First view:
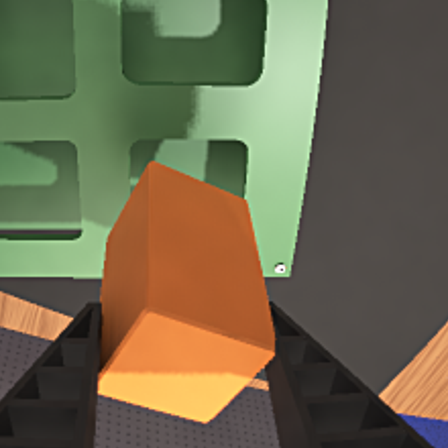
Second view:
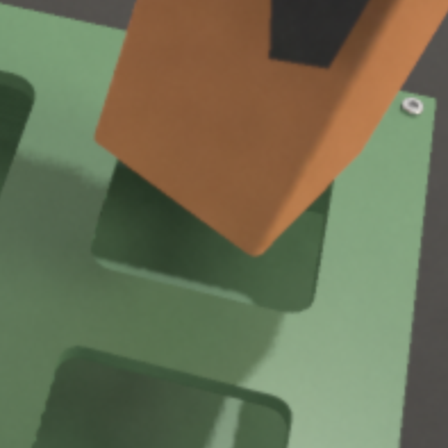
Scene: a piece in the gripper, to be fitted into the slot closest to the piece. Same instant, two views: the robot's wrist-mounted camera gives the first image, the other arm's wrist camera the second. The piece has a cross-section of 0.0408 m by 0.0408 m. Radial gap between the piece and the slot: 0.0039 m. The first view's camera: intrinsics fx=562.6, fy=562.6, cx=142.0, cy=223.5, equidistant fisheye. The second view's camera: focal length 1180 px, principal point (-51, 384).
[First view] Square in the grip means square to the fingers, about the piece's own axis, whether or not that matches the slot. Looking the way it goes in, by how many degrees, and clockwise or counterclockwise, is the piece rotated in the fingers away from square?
It's rotated 25° clockwise away from square.
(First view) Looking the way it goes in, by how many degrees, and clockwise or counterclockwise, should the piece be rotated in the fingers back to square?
It should be rotated 25° counterclockwise back to square.
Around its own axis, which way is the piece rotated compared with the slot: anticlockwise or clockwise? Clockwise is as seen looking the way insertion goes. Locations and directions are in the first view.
clockwise
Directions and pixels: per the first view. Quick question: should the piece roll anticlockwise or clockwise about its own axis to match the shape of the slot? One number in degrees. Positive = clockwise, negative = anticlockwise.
-25
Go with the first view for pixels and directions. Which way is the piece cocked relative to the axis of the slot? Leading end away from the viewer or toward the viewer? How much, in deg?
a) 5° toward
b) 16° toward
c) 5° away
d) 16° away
a
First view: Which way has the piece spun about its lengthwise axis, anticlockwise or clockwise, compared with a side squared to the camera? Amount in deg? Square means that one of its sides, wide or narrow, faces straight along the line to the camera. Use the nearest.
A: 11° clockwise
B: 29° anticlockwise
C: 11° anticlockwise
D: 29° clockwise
D
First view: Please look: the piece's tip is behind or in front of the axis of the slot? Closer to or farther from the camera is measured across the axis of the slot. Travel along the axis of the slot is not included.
in front
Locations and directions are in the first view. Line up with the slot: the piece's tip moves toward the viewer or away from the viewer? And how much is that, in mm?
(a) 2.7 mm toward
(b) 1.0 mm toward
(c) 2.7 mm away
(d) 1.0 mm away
c
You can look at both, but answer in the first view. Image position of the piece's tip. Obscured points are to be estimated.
(175, 220)
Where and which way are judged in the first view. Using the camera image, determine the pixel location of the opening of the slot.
(188, 192)
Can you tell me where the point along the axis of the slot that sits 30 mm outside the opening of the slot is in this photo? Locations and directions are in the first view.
(193, 231)
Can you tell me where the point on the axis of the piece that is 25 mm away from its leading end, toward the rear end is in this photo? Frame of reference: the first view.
(177, 263)
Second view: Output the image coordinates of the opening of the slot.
(216, 207)
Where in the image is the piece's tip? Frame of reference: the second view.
(228, 145)
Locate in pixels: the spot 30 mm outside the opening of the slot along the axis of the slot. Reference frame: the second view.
(247, 108)
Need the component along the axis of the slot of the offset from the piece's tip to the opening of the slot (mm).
25.3 mm
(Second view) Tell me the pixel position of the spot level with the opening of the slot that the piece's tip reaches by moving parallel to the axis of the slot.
(202, 226)
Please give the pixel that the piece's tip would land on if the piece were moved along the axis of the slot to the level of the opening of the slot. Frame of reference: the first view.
(172, 188)
